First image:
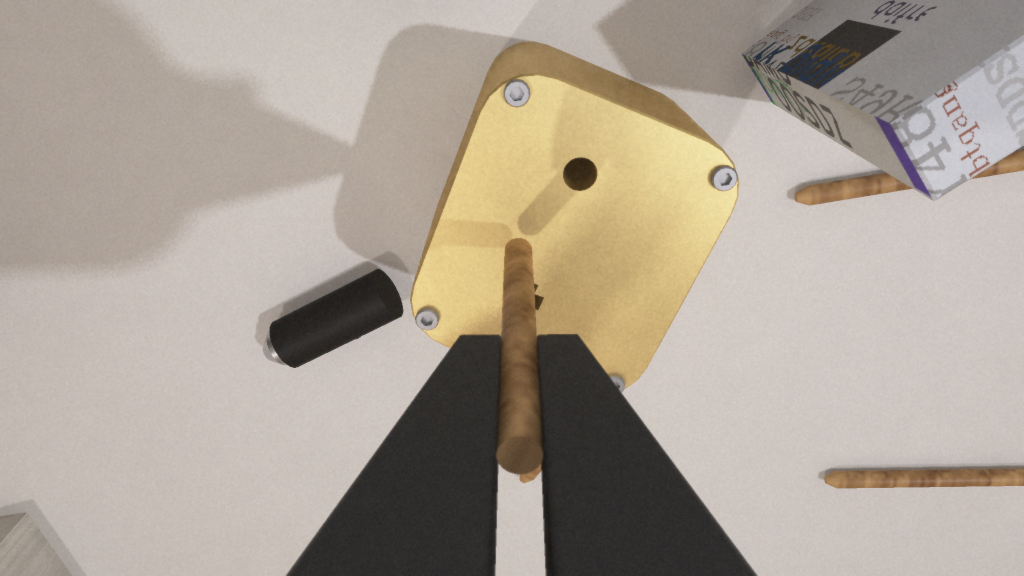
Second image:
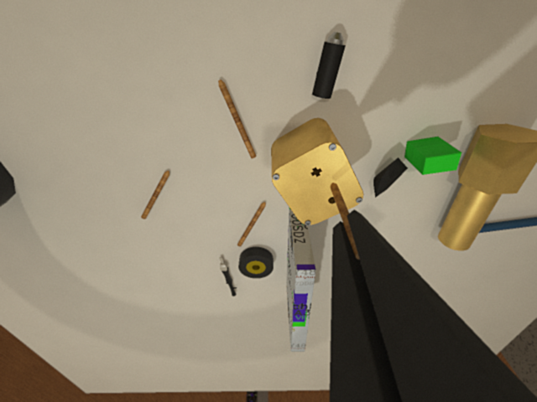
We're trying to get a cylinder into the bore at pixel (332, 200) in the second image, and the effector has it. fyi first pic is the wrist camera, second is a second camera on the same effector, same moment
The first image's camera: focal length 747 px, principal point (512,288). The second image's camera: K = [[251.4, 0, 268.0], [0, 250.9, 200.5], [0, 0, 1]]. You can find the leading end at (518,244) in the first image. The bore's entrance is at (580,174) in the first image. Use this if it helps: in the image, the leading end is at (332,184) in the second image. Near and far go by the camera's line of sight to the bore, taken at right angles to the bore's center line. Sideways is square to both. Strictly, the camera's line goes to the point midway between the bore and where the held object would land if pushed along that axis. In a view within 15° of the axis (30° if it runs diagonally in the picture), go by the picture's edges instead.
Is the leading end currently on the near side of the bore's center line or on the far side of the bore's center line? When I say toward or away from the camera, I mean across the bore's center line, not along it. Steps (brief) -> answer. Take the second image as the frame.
The second image: leading end at (332,184), bore at (332,200)
The first image: leading end at (518,244), bore at (580,174)
Let g be the gap along the axis, d the offset away from the second image's camera, and s the offset to the right in the second image
s ≈ 4.3 mm
In the second image it looks -11.0 mm out along the axis: 0.61 g + 0.79 d - 0.01 s = -11.0
In the first image it looks 9.9 mm out along the axis: 0.28 g - 0.66 d - 0.69 s = 9.9
Solving: g = 4.7 mm, d = -17.5 mm
Final answer: near side
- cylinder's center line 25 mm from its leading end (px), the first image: (518,297)
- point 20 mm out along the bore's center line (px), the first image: (589,205)
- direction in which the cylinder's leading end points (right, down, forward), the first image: [0.01, -0.41, 0.91]
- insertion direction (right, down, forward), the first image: [0.01, -0.41, 0.91]
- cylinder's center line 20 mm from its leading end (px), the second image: (339,200)
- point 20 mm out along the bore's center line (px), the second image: (338,216)
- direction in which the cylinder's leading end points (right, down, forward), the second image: [0.00, -0.58, 0.81]
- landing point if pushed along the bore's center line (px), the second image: (331,180)
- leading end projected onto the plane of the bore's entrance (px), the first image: (518,236)
